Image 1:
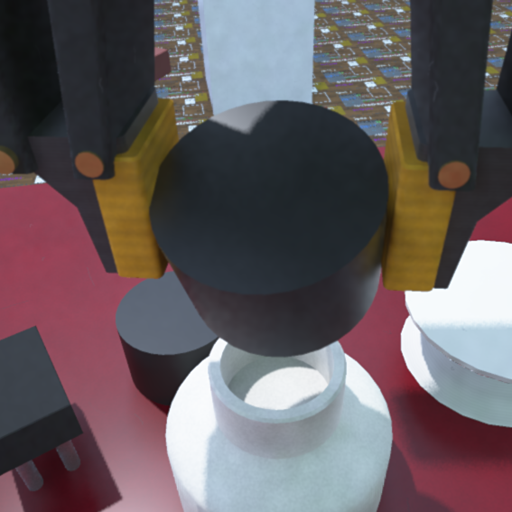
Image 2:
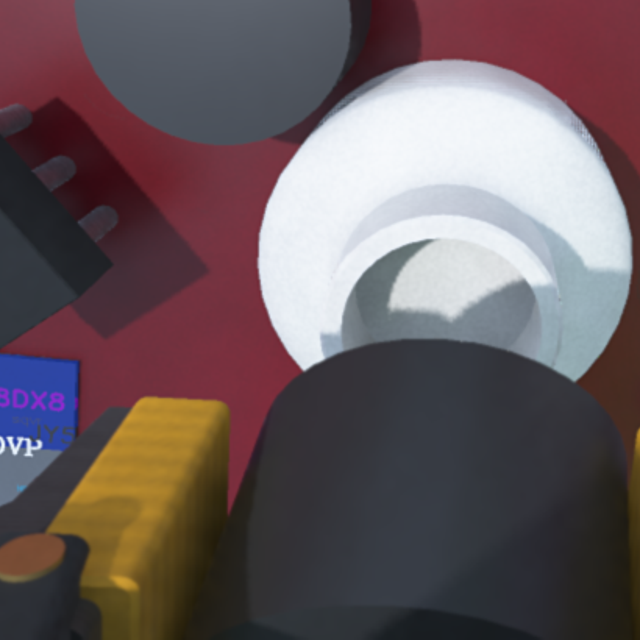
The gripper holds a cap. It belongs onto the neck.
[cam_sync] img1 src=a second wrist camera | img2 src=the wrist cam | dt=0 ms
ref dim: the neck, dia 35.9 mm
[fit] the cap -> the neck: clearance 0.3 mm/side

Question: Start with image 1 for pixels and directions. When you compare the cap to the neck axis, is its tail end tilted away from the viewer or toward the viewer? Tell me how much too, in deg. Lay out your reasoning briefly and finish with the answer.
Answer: If it were straight, the cap would be seen about 50° from end-on
It's seen about 30° from end-on
Its tail end leans 50 - 30 = 20° toward the viewer, so its leading end points away from the viewer
So: 20° toward

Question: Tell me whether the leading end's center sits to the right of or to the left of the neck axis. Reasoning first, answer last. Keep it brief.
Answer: Leading end at [283, 266], neck at [276, 361]
Gap along the axis ≈ 32.7 mm
Pushed straight on, it lands at [284, 363]
Its miss has a component of 7.1 px to the right
Scale that way ≈ 3.88 px/mm
Offset = 7.1 / 3.88 = 1.8 mm
So: Right

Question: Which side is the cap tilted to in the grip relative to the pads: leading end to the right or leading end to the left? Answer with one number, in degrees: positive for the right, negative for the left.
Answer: 4

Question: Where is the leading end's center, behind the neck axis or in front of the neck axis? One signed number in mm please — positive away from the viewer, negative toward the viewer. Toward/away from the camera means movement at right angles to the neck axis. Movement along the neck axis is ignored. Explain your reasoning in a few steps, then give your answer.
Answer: Image 1: leading end at [283, 266], neck at [276, 361]
Image 2: leading end at [445, 464], neck at [442, 331]
Let g be the gap along the axis, d the offset away from image 1's camera, and s the offset to the right in image 1
s ≈ 1.8 mm
In image 1 it looks 20.2 mm out along the axis: 0.64 g + 0.77 d - 0.01 s = 20.2
In image 2 it looks 14.8 mm out along the axis: 0.44 g - 0.89 d - 0.1 s = 14.8
Solving: g = 32.5 mm, d = -0.8 mm
So: -0.8
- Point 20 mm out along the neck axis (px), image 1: [275, 305]
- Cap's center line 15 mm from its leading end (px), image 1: [274, 228]
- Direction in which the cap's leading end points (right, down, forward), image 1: [0.13, 0.50, 0.86]
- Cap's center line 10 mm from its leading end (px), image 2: [432, 544]
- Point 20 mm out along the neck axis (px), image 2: [435, 401]
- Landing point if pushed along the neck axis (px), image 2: [455, 336]

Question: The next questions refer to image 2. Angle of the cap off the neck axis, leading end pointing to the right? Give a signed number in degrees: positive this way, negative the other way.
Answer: 4

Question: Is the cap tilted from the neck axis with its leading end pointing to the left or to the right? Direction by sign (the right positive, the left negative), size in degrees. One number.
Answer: 4

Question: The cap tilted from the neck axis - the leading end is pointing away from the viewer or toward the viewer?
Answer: Toward
